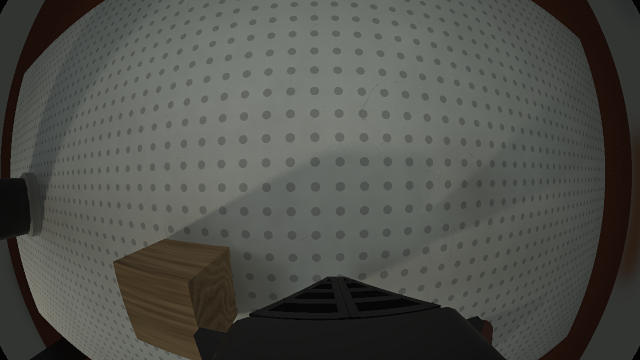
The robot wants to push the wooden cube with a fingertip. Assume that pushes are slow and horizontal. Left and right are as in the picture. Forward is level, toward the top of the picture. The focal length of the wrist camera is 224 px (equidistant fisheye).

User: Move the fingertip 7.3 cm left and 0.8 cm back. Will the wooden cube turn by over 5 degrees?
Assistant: No

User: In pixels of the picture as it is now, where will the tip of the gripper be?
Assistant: (205, 293)

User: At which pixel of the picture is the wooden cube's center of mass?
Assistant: (180, 295)

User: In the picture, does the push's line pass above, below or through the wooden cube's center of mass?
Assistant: Through it
